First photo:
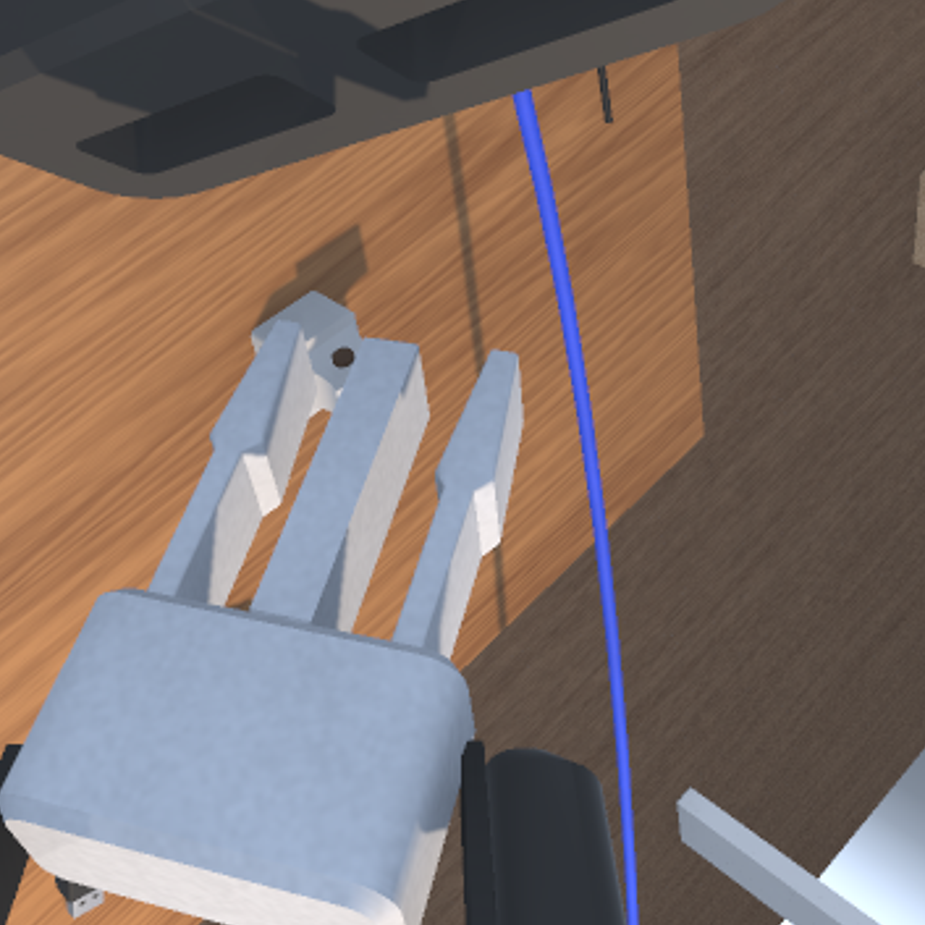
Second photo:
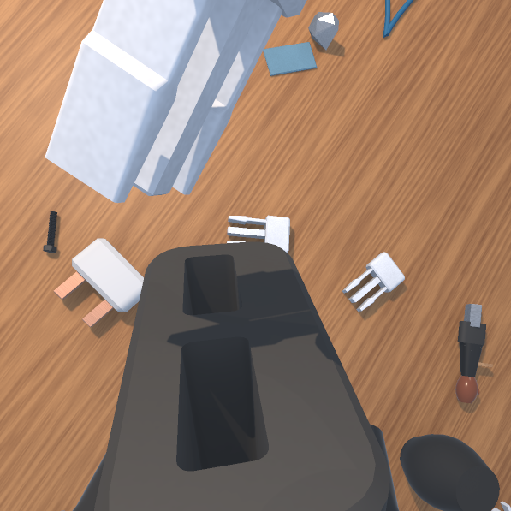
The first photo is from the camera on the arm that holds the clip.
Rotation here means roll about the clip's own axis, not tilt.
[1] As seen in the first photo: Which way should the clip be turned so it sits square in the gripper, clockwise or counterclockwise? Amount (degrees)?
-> 5.8° clockwise
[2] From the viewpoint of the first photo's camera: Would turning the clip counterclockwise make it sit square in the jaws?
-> No
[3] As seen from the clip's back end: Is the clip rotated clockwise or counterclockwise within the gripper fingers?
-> Counterclockwise
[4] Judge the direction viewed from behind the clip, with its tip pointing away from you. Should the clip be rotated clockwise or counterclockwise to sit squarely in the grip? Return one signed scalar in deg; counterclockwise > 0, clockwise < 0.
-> -5.8
